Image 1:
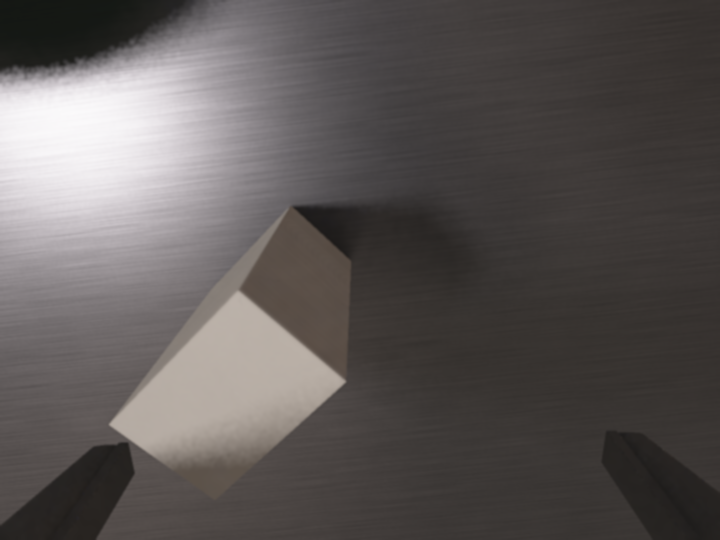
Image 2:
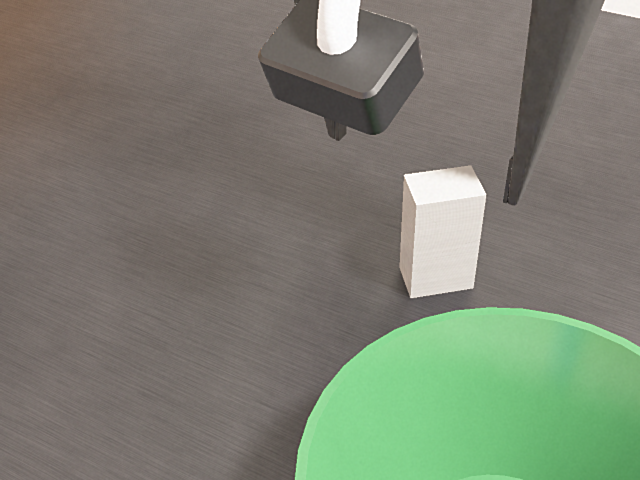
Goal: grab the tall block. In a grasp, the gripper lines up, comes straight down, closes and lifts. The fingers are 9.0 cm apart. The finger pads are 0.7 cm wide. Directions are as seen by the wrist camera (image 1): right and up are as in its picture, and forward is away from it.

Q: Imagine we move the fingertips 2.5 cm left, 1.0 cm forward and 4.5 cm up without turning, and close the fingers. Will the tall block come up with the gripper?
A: No.

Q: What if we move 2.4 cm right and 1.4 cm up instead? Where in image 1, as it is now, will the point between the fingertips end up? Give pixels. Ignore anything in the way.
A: (490, 376)

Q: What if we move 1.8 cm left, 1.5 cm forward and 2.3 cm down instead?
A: (286, 529)
